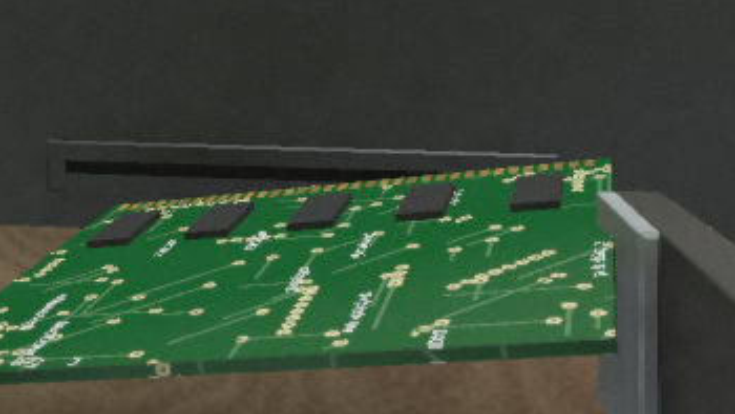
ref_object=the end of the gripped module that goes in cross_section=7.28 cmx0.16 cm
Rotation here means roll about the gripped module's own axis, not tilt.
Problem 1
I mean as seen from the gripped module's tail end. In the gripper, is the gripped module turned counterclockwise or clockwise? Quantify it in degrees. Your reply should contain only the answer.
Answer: Counterclockwise, 10°
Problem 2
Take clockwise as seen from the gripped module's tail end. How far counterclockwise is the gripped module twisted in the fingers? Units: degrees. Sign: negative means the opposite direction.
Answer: 10
